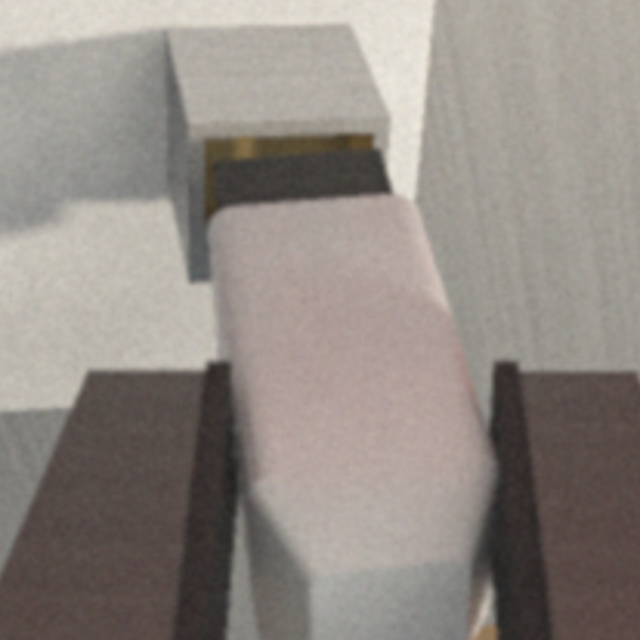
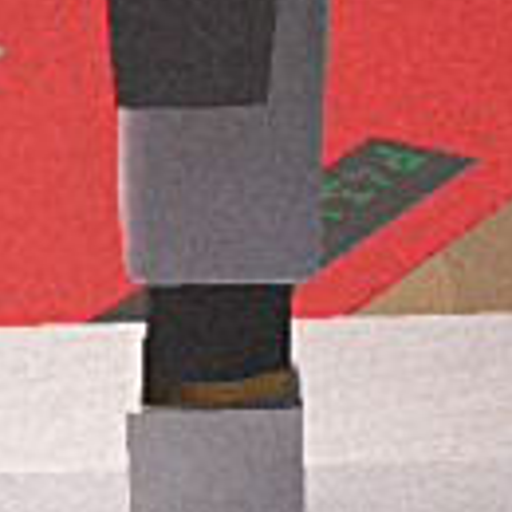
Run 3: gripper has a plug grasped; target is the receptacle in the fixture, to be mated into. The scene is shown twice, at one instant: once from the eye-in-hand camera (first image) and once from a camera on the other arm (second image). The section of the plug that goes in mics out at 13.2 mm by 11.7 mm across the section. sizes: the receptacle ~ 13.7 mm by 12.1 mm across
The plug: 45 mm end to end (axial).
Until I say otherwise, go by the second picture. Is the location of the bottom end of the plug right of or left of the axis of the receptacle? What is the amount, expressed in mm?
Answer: 0 mm
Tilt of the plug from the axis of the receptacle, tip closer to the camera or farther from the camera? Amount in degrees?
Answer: 2° farther
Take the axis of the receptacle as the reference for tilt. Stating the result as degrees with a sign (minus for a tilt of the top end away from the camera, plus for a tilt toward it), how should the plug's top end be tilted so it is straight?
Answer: -2°
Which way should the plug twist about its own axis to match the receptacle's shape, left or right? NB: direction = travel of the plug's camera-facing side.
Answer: left
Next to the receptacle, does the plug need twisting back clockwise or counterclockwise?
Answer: clockwise
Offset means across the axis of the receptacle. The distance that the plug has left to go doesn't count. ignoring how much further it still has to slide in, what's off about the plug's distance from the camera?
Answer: it's too far
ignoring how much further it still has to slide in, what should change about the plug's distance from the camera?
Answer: make it closer
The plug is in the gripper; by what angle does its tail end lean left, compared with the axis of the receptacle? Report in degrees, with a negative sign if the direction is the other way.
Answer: -3
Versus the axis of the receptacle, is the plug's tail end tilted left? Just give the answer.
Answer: no
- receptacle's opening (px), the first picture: (287, 202)
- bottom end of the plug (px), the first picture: (298, 216)
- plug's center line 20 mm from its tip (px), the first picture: (332, 368)
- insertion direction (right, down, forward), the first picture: [-0.19, -0.64, 0.74]
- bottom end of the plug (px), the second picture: (216, 344)
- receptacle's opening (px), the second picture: (213, 366)
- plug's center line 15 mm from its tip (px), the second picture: (218, 183)
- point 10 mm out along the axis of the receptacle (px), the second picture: (209, 258)
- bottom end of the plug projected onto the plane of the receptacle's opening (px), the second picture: (217, 363)
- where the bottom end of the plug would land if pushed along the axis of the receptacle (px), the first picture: (295, 205)
